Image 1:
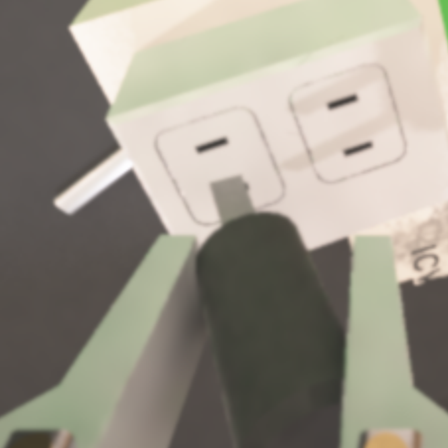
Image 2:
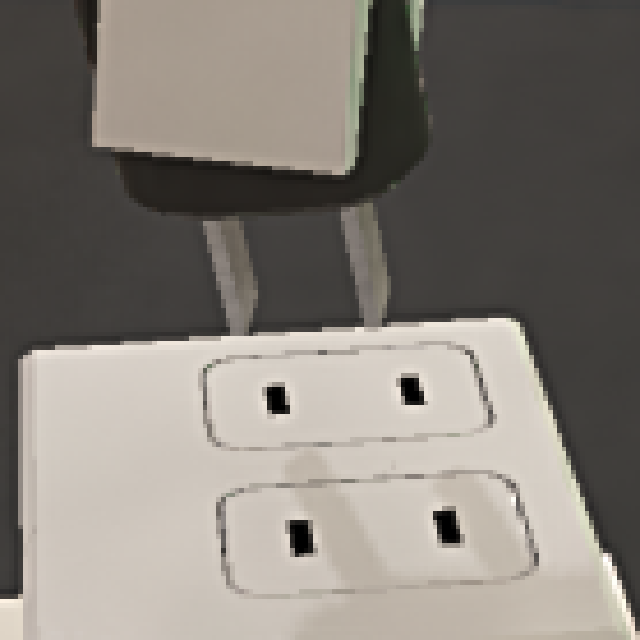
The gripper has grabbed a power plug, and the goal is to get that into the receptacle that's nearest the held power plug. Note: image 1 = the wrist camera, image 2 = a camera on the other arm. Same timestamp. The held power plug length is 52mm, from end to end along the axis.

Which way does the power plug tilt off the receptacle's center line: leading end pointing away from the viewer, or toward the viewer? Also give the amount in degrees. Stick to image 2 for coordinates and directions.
Away, 12°
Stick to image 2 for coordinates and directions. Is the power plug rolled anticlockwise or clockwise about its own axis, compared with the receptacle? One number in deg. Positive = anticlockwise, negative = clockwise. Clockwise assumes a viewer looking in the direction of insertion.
-15
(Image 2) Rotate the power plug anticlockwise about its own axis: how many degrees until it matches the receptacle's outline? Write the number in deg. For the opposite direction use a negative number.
15
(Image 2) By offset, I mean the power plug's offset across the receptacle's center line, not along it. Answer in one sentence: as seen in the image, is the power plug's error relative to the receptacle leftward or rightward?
Its error is leftward.
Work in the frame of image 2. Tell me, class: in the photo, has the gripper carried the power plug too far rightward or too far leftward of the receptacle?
It has carried it too far leftward.
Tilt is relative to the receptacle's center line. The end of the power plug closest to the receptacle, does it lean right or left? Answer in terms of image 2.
It leans right.
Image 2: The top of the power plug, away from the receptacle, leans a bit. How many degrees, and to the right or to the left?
8° to the left
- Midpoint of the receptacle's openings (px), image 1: [223, 168]
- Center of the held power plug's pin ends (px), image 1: [228, 203]
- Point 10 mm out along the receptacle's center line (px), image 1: [221, 198]
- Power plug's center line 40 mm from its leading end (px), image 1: [288, 383]
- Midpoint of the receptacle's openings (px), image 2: [344, 395]
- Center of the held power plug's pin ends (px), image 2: [311, 314]
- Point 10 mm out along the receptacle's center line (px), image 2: [340, 297]
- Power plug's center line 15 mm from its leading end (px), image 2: [281, 181]
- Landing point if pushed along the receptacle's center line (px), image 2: [314, 398]
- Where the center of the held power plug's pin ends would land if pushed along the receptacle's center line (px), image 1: [229, 178]
